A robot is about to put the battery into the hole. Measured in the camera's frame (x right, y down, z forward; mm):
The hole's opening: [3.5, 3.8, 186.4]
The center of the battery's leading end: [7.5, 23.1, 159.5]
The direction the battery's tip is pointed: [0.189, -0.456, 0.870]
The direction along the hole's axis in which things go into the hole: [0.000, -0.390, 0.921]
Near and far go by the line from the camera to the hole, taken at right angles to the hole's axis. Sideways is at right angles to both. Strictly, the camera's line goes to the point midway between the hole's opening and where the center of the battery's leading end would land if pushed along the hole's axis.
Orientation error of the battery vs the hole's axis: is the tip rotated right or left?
Right
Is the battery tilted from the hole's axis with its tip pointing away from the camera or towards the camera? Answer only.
Towards
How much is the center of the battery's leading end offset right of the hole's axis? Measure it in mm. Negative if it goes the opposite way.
3.5
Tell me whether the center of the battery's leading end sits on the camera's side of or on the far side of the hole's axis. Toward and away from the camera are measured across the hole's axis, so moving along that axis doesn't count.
Far side
